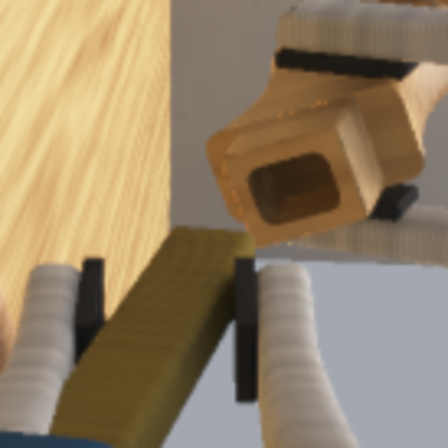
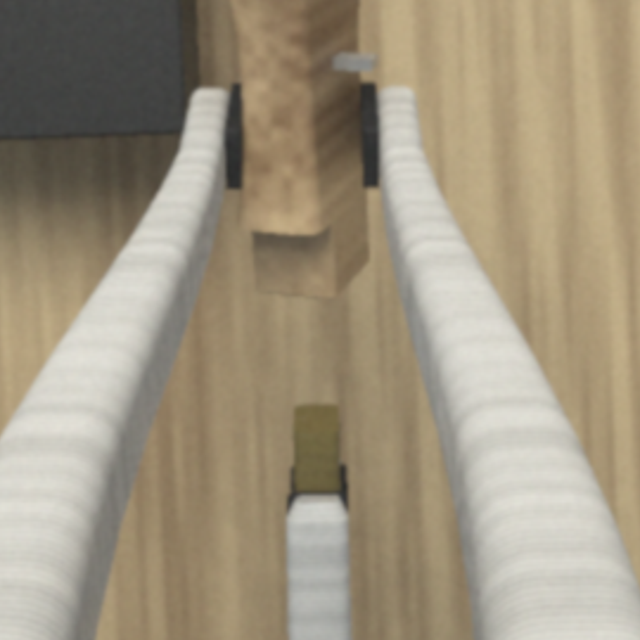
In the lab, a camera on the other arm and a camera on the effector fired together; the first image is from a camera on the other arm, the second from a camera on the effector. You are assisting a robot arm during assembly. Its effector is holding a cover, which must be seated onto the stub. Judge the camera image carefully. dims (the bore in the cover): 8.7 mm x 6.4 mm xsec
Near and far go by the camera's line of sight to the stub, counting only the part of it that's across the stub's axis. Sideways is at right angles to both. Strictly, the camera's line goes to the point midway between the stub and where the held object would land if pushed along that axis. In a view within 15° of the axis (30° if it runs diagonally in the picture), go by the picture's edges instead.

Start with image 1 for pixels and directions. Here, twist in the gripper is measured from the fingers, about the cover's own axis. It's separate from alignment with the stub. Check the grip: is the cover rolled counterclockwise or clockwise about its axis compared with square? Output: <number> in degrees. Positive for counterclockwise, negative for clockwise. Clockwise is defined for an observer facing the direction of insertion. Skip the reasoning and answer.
-21
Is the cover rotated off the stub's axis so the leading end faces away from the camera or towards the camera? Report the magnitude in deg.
2 deg away
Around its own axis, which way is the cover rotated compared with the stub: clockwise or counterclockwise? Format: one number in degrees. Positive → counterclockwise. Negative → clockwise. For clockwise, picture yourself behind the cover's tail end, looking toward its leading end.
-21
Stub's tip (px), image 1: (211, 258)
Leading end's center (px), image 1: (293, 189)
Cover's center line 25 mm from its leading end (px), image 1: (342, 108)
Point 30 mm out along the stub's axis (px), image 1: (277, 153)
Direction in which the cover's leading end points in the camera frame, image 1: [-0.25, 0.41, -0.88]
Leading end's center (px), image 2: (313, 276)
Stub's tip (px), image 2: (316, 418)
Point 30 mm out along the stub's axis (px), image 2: (310, 188)
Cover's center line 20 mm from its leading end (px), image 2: (305, 115)
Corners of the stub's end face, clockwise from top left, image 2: (294, 404), (339, 403), (339, 432), (292, 433)
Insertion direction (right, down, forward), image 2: [0.01, 0.97, 0.24]
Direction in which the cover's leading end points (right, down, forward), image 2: [0.04, 0.96, 0.26]
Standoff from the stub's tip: 20.2 mm
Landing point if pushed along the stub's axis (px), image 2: (317, 431)
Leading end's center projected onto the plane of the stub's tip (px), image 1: (251, 263)
